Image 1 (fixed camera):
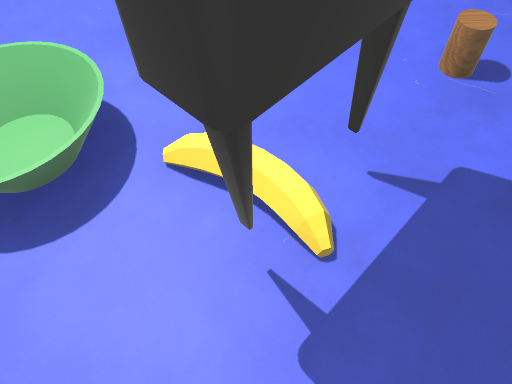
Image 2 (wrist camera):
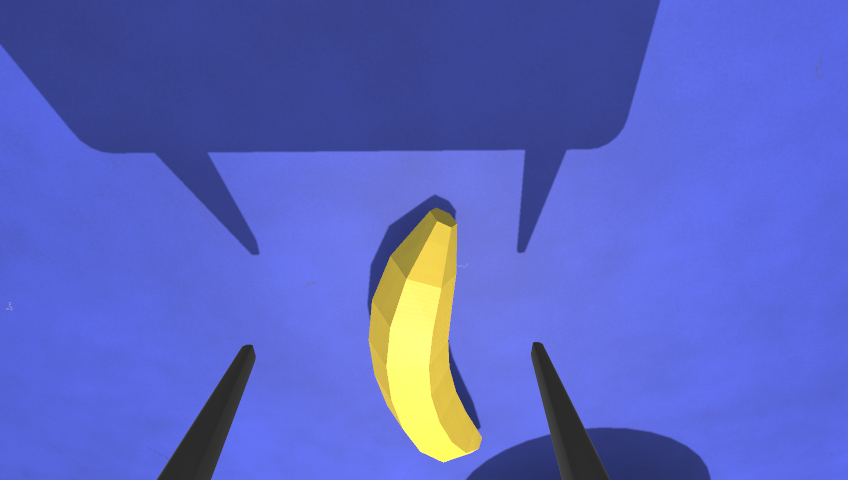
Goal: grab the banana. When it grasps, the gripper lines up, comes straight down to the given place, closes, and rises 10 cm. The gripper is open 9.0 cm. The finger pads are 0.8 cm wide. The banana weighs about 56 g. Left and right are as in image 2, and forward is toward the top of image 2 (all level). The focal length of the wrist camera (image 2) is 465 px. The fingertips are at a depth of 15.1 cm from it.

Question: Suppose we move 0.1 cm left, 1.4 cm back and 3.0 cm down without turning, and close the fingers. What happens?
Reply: It's held firmly, and lifts cleanly.

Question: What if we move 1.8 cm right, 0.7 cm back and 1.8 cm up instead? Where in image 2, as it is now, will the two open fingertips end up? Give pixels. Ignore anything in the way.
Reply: [299, 411] and [599, 408]

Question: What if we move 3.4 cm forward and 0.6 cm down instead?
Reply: [237, 253] and [542, 250]
